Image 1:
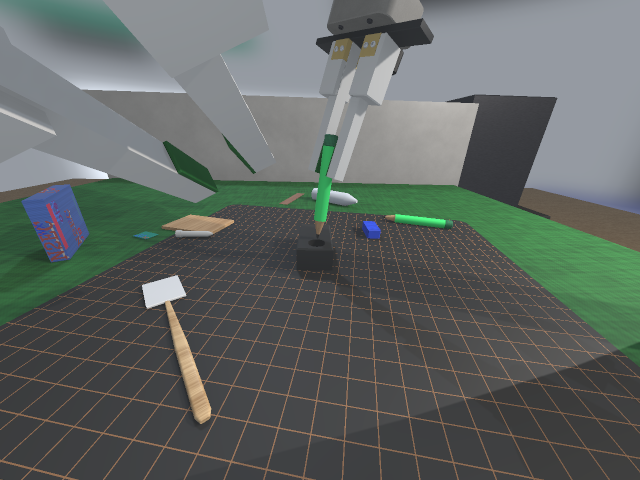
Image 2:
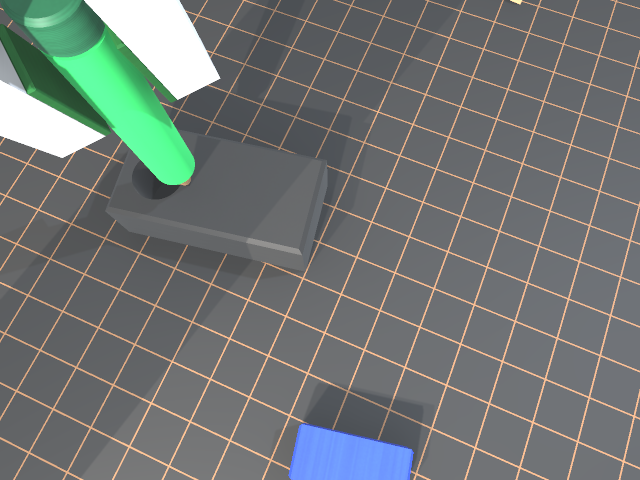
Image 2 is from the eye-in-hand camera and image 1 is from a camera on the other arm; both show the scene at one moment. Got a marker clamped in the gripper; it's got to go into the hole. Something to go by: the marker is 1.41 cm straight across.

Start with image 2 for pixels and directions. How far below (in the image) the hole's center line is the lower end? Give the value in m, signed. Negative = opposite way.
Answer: 0.0039
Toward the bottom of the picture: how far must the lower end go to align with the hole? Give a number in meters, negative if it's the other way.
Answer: -0.0039
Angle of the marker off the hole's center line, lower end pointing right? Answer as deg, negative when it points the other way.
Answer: -3
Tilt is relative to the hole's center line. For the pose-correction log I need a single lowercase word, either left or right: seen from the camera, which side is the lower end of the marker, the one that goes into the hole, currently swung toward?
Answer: left
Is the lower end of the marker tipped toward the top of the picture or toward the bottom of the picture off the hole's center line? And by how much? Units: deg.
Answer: 7 degrees up
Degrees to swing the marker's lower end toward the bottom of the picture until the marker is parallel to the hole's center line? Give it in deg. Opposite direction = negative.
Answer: 7
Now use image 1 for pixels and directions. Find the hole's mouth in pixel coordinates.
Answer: (316, 242)
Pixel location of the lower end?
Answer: (317, 238)
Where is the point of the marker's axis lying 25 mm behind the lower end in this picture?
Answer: (320, 217)
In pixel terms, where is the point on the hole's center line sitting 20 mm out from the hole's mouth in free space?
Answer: (317, 226)
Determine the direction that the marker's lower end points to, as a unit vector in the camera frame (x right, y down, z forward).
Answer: [-0.13, 0.94, 0.32]
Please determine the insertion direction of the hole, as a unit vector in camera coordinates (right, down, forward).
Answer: [-0.03, 0.91, 0.40]
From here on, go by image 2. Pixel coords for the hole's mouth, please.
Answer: (157, 175)
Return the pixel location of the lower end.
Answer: (188, 184)
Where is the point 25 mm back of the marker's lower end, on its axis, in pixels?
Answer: (172, 162)
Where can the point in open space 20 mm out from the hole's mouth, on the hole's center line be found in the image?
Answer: (139, 151)
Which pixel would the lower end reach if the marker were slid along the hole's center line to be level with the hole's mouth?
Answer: (188, 184)
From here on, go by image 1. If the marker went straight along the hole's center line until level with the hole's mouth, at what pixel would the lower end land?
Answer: (317, 238)
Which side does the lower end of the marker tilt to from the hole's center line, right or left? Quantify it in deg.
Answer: 6 degrees left
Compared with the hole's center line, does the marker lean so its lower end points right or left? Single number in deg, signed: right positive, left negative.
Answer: -6
